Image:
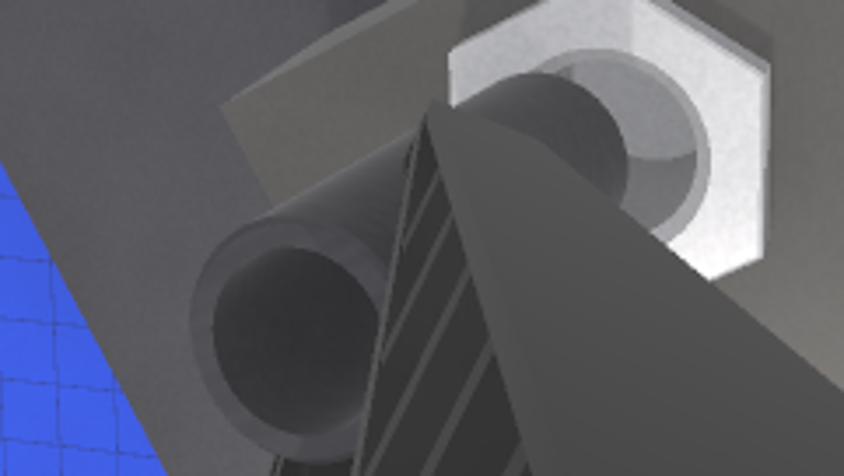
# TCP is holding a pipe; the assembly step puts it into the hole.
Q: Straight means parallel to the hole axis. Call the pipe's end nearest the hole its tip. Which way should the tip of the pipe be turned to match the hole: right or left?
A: Left

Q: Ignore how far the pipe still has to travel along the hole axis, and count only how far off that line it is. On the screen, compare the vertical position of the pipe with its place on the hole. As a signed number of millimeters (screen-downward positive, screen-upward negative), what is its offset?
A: +1.0 mm

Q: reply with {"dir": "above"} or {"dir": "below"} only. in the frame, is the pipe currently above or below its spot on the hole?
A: {"dir": "below"}

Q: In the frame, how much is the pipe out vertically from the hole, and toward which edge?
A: 1.0 mm, toward the bottom edge

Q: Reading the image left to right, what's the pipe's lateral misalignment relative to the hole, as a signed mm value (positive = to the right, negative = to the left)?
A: -5.7 mm

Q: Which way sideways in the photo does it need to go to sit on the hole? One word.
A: right

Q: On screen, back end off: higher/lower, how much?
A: Higher, 4°

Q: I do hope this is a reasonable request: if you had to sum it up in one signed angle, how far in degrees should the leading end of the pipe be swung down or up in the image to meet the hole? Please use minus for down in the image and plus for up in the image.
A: +4°
